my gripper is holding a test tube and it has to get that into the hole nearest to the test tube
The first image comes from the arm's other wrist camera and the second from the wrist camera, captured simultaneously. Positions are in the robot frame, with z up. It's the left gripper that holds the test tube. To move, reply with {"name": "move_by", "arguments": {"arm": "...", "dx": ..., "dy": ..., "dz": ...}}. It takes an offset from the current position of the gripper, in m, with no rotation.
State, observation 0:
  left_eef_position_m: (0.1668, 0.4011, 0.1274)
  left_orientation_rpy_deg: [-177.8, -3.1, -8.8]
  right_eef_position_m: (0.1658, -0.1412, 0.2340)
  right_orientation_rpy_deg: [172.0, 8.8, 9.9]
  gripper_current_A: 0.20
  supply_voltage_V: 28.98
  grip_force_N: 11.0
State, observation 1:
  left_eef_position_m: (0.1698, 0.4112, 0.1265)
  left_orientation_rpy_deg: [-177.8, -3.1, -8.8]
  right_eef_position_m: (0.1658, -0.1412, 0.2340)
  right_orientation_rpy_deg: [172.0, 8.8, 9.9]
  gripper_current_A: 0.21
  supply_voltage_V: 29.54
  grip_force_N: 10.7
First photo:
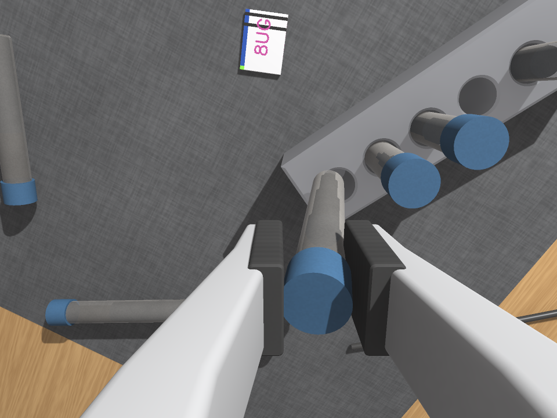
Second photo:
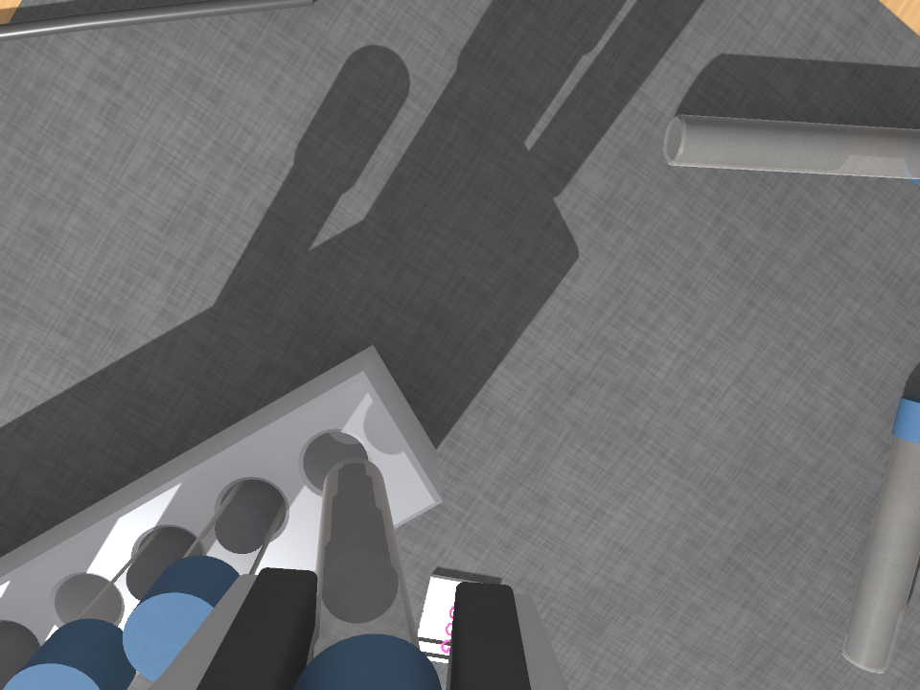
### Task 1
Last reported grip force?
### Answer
10.7 N
